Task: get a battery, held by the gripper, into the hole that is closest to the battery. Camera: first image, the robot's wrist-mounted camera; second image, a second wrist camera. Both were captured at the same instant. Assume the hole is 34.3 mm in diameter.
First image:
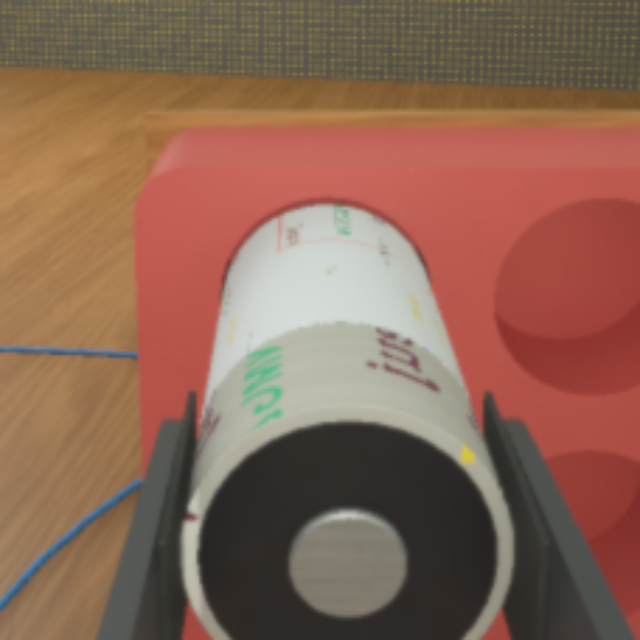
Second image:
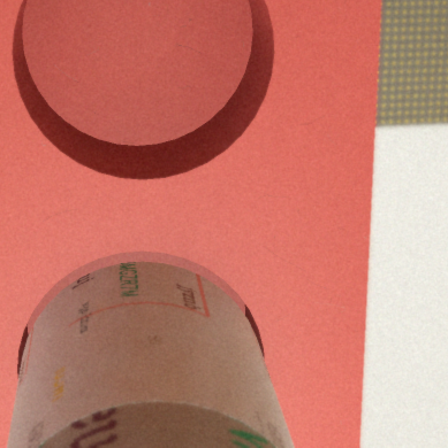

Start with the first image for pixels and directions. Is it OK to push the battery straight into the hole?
Yes. It's lined up and straight, so slide it straight in.
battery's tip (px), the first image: [326, 302]
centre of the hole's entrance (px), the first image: [326, 298]
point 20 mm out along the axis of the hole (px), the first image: [330, 355]
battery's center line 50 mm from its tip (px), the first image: [342, 491]
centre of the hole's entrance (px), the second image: [141, 369]
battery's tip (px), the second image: [141, 375]
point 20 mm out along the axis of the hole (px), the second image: [147, 437]
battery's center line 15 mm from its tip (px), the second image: [145, 426]
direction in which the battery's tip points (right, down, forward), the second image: [0.00, -0.20, 0.98]
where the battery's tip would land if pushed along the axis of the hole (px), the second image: [141, 370]
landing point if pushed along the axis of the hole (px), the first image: [326, 297]

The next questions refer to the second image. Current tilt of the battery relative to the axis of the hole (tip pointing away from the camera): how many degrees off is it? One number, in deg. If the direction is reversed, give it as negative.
0.1
